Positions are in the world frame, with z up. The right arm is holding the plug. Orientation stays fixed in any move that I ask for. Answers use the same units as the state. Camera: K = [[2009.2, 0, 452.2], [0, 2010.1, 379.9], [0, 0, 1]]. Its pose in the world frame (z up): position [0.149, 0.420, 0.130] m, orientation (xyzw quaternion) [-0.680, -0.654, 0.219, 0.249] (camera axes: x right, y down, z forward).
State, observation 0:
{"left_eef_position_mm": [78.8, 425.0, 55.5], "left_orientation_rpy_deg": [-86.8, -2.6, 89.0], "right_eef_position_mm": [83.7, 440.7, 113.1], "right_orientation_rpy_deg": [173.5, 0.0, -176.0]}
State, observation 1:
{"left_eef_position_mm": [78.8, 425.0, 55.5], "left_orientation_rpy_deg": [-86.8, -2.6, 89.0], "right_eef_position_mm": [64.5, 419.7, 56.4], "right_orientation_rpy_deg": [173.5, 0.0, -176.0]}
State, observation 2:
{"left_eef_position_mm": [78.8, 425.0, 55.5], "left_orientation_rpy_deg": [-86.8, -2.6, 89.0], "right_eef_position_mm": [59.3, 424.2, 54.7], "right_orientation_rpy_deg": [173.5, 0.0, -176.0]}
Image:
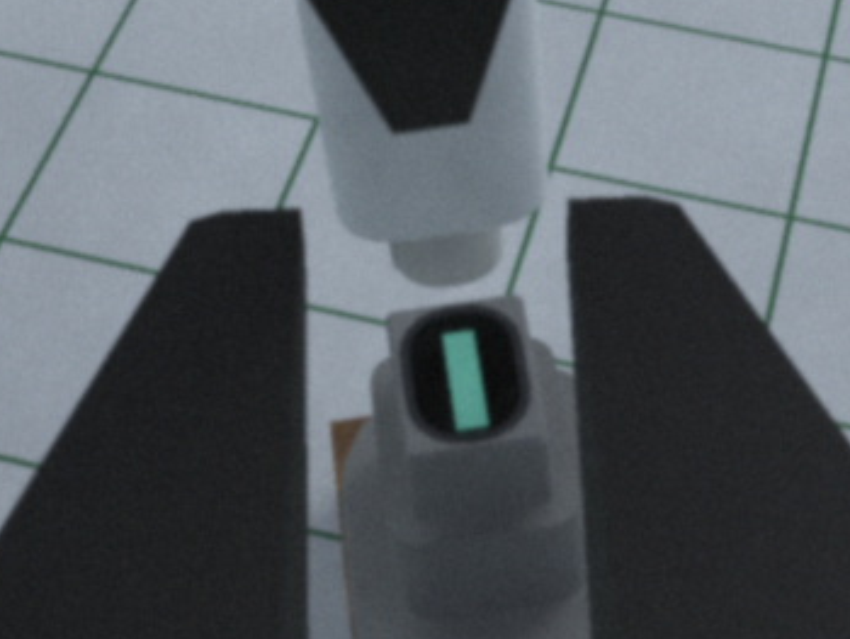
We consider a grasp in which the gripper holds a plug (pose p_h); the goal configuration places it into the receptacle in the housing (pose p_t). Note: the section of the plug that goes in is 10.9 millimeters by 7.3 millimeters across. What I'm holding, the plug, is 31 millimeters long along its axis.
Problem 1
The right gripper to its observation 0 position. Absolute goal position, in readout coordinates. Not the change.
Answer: [83.7, 440.7, 113.1]
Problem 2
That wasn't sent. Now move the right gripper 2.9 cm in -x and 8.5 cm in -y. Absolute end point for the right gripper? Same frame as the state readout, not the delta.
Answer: [30.3, 339.2, 54.7]
